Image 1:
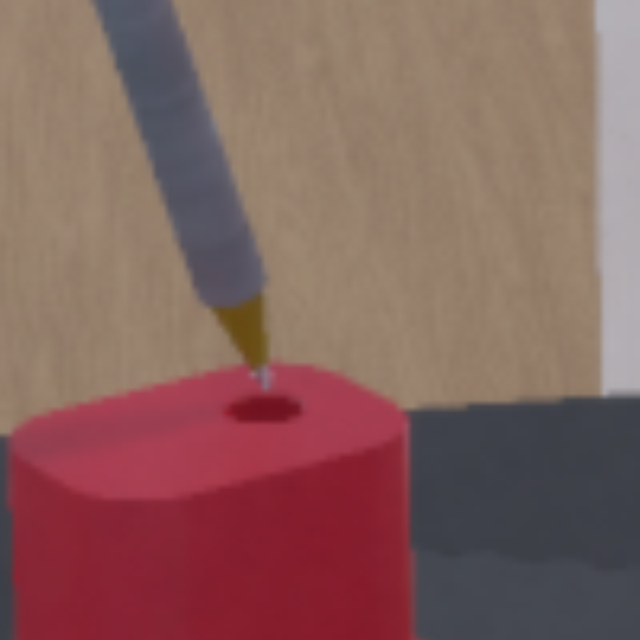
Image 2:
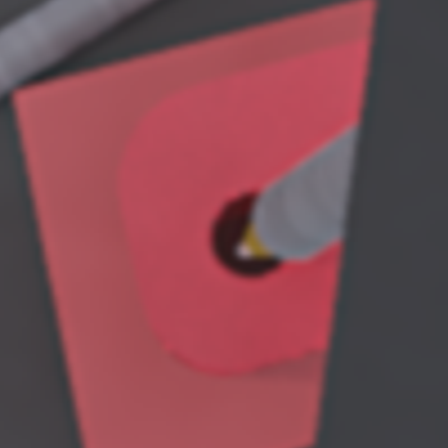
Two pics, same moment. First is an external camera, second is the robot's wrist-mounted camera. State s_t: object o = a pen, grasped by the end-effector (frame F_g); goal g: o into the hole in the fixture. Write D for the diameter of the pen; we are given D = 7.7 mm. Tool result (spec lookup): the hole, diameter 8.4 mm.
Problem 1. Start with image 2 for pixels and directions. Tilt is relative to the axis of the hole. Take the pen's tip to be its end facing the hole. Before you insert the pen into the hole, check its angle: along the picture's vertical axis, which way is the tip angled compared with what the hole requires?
Down
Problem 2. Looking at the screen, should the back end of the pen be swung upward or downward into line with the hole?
downward
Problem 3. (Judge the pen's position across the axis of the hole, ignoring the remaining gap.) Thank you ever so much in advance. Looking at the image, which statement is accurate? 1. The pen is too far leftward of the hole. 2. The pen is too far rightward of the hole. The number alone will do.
1
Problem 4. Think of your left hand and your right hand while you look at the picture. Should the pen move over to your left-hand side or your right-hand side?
It should move over to the right-hand side.
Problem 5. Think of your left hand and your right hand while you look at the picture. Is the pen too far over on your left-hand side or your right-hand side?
It's too far over on the left-hand side.
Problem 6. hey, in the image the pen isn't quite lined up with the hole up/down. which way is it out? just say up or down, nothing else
down
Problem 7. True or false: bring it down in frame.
False
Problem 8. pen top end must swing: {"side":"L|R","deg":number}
{"side":"L","deg":18}
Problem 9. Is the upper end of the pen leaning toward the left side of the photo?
No
